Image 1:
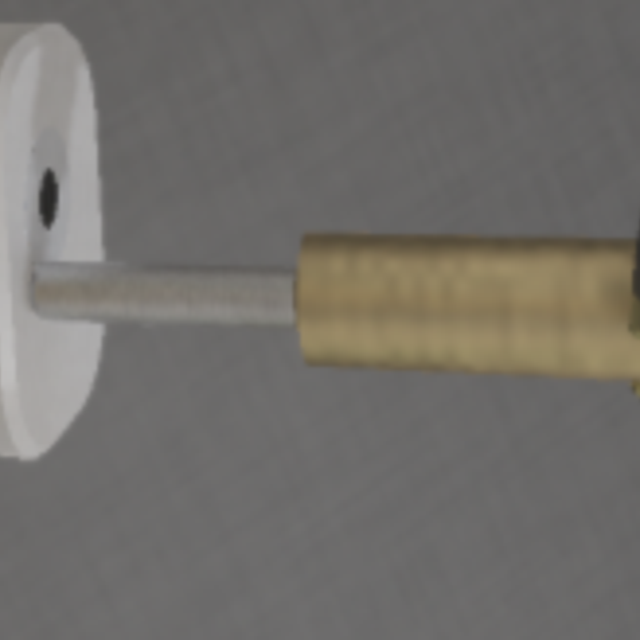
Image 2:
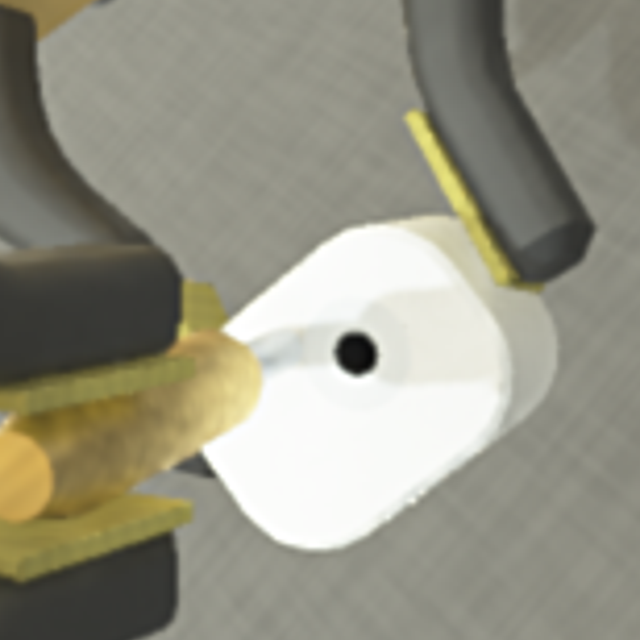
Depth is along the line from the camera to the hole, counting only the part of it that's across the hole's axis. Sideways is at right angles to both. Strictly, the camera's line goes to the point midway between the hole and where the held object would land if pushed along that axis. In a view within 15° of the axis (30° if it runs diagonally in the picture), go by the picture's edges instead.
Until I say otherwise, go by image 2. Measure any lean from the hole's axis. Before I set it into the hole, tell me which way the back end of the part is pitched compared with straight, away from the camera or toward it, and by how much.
Toward the camera by 2°

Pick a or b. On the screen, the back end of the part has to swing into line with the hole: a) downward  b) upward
b

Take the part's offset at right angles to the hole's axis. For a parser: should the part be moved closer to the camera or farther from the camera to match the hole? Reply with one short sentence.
It should be moved closer to the camera.

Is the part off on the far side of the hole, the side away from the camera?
Yes

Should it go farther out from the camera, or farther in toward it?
Farther in toward the camera, 6.2 mm.

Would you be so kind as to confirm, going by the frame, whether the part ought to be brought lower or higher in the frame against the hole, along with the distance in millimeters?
Lower, 2.6 mm

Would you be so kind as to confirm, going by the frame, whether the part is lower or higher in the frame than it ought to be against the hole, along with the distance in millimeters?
Higher, 2.6 mm

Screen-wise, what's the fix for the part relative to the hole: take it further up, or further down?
Take it further down on the screen.
